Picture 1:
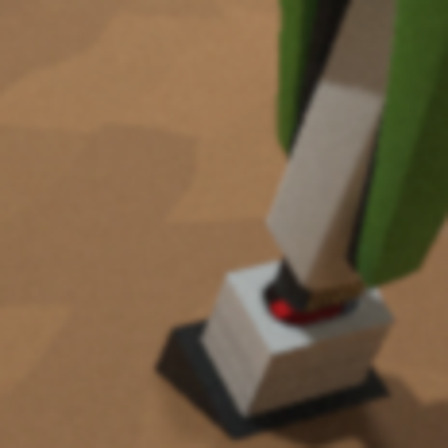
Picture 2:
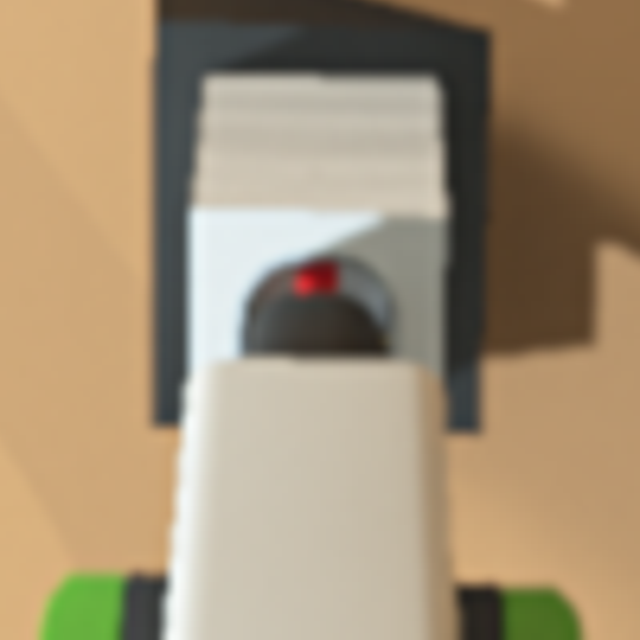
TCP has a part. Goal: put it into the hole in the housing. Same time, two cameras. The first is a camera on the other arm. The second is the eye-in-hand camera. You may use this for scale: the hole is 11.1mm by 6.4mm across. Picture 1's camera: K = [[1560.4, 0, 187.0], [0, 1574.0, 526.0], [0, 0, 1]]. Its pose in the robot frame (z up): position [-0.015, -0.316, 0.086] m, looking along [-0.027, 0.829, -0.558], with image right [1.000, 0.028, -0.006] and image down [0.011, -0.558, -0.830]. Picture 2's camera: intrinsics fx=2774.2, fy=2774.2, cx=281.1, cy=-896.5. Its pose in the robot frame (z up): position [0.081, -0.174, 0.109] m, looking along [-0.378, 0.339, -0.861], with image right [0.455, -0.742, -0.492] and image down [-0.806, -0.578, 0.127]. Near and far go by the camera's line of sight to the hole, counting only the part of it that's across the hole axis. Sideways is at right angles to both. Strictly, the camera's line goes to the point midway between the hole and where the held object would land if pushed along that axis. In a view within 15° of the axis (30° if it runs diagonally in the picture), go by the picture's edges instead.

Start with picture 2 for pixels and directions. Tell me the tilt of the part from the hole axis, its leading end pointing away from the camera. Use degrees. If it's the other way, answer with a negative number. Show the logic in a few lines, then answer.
If it were straight, the part would be seen about 34° from end-on
It's seen about 34° from end-on
Its back end leans 34 - 34 = 0°
Answer: 0

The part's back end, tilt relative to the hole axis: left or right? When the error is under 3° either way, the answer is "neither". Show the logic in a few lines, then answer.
Leading end at (316, 401)
10 mm back along its center line: (313, 563)
If it were straight, that would be at (312, 561)
The difference has a component of 0.6 px right
At about 26.13 px/mm, that's 0.6 / 26.13 = 0.0 mm
Its back end leans asin(0.0 / 10) = 0° that way
Answer: neither
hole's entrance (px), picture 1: (311, 297)
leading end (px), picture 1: (319, 285)
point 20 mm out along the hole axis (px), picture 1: (372, 163)
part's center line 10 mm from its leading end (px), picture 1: (348, 221)
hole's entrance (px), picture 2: (315, 379)
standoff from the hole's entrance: 1.9 mm
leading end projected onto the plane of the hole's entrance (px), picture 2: (316, 372)
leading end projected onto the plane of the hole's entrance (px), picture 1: (314, 296)
